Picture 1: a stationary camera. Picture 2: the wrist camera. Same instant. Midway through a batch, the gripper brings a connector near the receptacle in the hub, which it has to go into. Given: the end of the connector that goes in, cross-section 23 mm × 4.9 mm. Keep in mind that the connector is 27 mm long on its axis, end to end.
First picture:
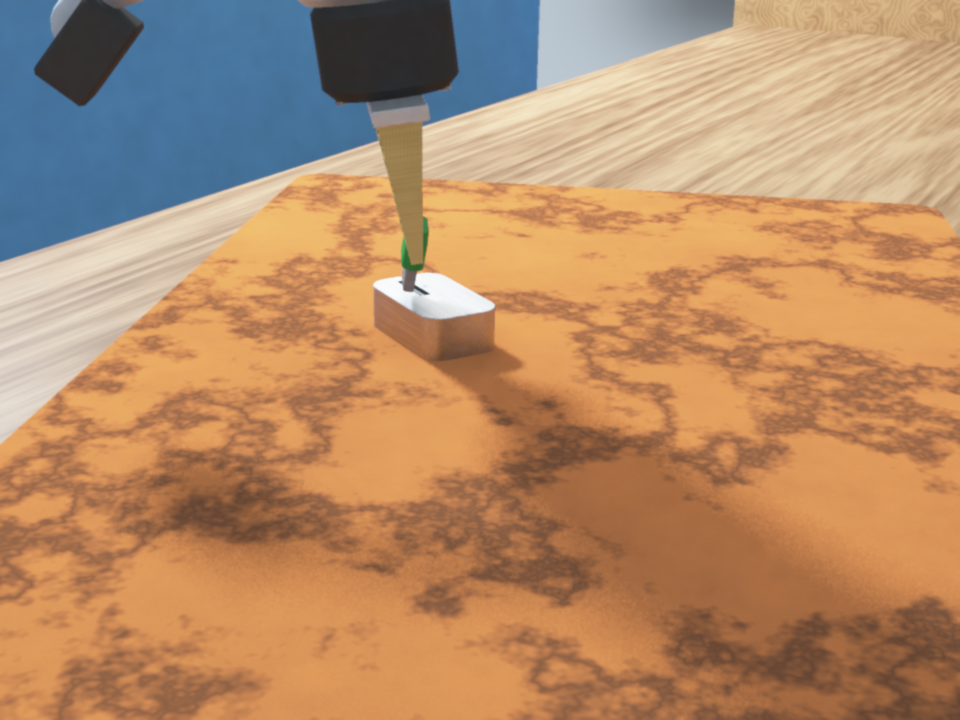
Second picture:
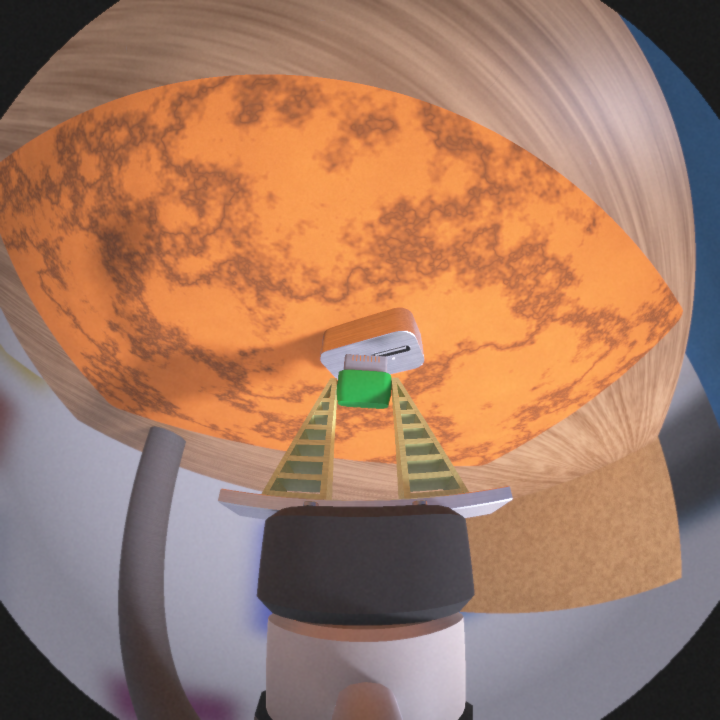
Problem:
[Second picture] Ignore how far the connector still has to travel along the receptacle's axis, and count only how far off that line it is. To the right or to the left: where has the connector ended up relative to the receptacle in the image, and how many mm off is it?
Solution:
To the left, 13.5 mm
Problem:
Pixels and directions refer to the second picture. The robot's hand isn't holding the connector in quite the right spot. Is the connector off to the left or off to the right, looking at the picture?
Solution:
It's off to the left.
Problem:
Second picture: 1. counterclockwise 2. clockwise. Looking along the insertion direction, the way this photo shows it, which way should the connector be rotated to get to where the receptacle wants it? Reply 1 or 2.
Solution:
1
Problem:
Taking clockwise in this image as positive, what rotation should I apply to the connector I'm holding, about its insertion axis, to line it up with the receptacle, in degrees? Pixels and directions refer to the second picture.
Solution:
-26°
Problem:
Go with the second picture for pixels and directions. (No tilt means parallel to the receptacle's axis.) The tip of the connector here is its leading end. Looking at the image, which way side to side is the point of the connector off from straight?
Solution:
Right
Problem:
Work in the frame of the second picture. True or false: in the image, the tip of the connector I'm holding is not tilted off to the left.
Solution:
True
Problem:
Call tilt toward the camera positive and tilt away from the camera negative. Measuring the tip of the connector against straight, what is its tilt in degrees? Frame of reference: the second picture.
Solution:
+9°
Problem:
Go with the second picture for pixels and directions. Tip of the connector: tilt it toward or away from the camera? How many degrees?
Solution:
Away, 9°
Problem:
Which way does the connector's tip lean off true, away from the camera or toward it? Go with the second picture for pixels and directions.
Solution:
Toward
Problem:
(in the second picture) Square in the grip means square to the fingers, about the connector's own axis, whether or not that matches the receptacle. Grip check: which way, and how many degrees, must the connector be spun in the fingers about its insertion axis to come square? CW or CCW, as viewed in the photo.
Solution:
CCW 2°
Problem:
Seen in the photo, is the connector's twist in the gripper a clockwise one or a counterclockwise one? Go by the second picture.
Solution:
It's a clockwise twist.
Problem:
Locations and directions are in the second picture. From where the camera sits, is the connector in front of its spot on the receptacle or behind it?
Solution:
in front
